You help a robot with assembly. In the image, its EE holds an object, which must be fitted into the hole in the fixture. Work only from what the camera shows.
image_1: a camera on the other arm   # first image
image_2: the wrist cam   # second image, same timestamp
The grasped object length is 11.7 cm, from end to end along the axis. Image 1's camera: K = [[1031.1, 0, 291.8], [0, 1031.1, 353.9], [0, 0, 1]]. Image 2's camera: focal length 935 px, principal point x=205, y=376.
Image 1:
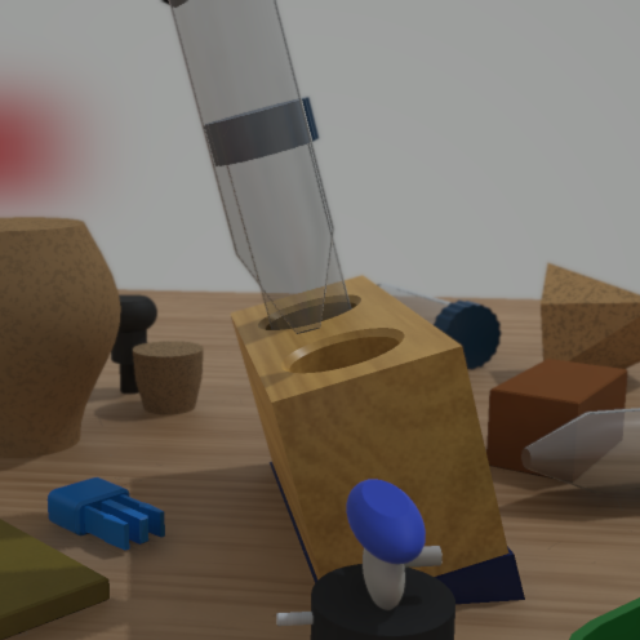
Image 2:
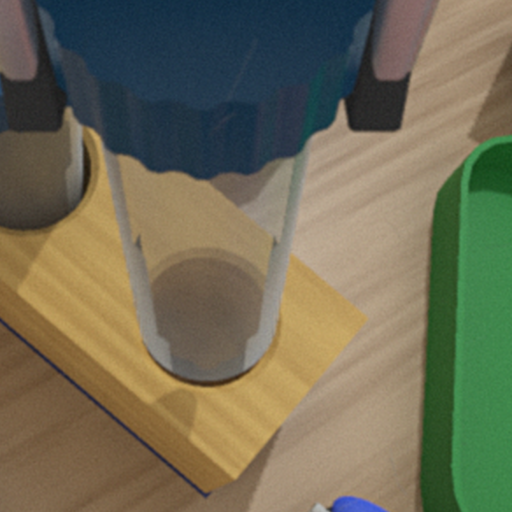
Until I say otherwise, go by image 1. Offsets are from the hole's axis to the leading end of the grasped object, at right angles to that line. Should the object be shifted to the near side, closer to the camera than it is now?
No

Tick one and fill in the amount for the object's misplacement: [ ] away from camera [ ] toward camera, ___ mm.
Toward camera, 6.6 mm

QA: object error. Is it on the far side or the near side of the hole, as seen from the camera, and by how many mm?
Near side, 6.6 mm

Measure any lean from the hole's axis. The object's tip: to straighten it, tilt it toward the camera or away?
Away, by 10°.

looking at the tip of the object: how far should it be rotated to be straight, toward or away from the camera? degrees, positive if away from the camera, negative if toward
+10°

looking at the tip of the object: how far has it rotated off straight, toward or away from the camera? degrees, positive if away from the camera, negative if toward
-10°

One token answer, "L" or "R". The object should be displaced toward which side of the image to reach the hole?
R

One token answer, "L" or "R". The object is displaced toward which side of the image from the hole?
L
